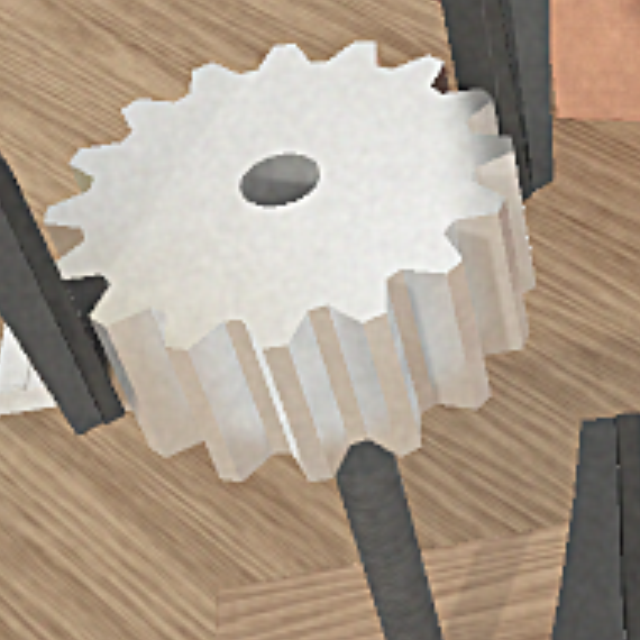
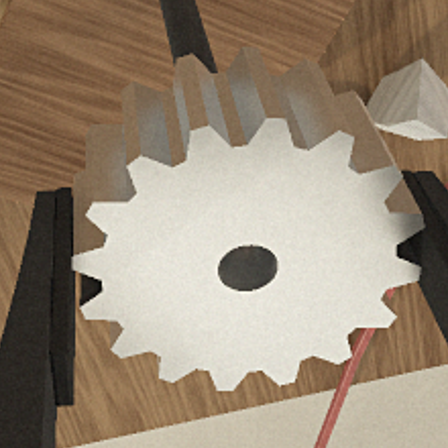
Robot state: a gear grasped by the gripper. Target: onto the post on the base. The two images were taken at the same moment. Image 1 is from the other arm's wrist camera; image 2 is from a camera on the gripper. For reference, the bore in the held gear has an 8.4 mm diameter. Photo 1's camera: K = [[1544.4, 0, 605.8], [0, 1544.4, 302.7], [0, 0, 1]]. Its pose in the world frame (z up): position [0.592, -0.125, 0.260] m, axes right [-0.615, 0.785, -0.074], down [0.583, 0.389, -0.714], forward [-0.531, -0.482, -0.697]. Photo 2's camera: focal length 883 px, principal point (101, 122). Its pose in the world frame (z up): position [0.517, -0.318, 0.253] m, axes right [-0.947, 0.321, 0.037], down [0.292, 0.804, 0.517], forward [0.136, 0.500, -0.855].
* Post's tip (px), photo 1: (361, 452)
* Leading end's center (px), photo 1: (321, 313)
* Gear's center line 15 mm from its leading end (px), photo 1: (290, 214)
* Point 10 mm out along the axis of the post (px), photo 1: (345, 398)
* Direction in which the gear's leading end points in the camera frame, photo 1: [0.09, 0.70, 0.70]
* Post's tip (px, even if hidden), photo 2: (206, 108)
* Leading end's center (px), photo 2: (227, 185)
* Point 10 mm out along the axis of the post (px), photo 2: (214, 137)
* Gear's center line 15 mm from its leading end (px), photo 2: (242, 246)
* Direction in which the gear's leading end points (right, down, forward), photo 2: [-0.02, -0.52, 0.85]
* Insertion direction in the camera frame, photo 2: [-0.04, -0.52, 0.86]
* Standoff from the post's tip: 24.4 mm
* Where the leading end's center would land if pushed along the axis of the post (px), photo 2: (206, 108)
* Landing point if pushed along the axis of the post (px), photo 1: (361, 452)
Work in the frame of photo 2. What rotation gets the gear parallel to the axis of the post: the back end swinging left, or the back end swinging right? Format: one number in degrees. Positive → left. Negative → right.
-1
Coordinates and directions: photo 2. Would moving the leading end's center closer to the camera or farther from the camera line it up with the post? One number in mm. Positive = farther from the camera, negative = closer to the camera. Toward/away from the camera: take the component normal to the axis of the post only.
0.0
